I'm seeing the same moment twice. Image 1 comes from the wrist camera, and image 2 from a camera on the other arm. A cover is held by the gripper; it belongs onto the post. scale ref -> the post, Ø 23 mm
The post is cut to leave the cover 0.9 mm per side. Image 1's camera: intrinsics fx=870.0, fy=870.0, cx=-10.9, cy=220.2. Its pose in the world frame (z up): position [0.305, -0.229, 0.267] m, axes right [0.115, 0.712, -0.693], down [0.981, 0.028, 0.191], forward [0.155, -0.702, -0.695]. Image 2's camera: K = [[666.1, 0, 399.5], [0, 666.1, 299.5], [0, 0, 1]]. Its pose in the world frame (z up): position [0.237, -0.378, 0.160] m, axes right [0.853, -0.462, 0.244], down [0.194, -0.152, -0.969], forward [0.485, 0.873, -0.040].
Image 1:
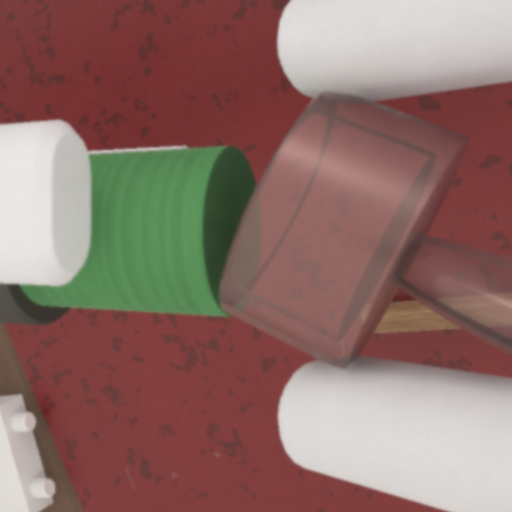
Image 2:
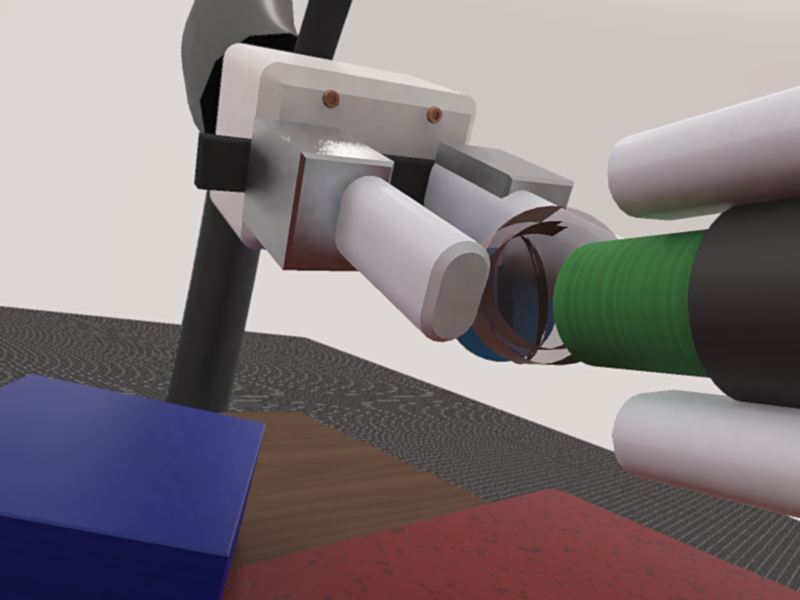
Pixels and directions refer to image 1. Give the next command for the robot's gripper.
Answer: Swing the cover's tail end 25.3 deg toward the top of the picture and 4.6 deg toward the viewer, pivoting on its leading end. Move the cover 0.004 m toward the bottom of the picture and 0.004 m away from the viewer. Then guide it straight on.
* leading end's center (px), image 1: (279, 202)
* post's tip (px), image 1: (234, 231)
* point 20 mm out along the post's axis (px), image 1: (395, 231)
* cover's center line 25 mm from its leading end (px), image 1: (486, 293)
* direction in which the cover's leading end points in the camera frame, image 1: [-0.78, -0.42, 0.46]
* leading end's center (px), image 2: (556, 284)
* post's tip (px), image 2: (599, 304)
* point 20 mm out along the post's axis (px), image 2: (527, 305)
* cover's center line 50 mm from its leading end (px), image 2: (498, 305)
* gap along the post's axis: 0.007 m
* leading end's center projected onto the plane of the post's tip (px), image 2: (584, 283)
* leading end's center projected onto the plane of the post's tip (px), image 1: (224, 202)
